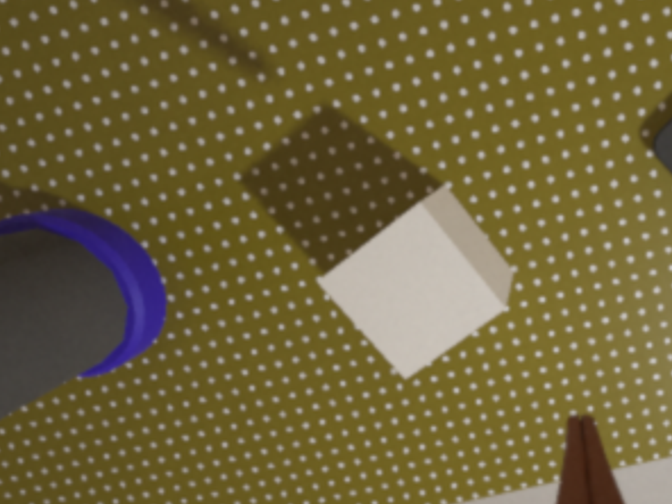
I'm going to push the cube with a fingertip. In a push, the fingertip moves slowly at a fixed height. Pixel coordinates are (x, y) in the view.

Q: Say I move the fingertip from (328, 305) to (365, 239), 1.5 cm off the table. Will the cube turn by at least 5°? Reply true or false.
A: true
